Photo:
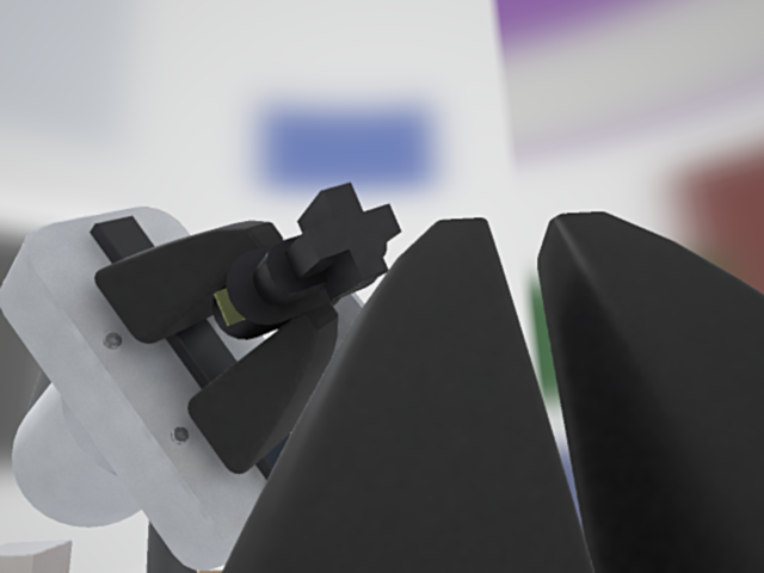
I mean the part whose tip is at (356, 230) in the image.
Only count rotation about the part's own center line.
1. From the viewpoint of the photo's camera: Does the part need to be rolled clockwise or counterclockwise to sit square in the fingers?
counterclockwise
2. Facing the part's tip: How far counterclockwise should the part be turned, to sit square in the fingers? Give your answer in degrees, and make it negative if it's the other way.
11
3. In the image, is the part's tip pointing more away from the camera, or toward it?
toward
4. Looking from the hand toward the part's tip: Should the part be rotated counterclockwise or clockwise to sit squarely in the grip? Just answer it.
clockwise
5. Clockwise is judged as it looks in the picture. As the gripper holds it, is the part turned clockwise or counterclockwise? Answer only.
clockwise
